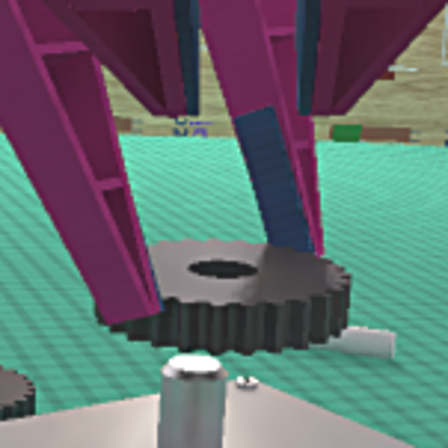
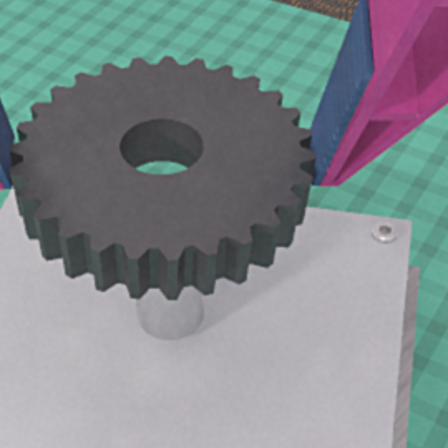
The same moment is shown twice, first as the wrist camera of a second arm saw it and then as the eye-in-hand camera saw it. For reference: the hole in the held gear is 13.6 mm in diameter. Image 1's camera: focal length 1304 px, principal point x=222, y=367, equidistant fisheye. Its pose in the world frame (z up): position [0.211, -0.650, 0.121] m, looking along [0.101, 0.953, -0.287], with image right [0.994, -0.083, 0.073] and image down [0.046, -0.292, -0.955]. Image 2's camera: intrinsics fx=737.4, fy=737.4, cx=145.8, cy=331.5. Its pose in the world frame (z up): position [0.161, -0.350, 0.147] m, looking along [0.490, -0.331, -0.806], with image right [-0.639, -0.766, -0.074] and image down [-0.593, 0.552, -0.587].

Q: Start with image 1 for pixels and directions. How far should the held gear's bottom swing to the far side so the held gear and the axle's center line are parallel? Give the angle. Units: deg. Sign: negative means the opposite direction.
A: -2
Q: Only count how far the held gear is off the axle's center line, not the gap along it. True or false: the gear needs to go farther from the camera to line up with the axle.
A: True
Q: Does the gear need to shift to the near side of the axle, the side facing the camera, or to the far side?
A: far
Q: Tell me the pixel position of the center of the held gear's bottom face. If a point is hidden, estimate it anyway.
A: x=220, y=315
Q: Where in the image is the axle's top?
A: x=195, y=363
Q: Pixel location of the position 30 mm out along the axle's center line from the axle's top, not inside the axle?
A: x=205, y=213
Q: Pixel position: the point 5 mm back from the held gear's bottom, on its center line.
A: x=222, y=290
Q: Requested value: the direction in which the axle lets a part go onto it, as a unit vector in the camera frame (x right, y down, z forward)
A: [-0.07, 0.96, 0.29]
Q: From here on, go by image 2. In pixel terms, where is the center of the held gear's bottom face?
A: x=161, y=188
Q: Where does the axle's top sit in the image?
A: x=166, y=253
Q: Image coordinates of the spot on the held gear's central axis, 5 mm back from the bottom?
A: x=161, y=165
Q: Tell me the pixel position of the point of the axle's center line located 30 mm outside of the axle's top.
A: x=155, y=115
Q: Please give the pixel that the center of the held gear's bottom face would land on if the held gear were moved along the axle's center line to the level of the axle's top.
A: x=165, y=232
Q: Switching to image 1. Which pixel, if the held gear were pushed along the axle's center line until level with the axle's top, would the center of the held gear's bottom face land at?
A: x=216, y=368
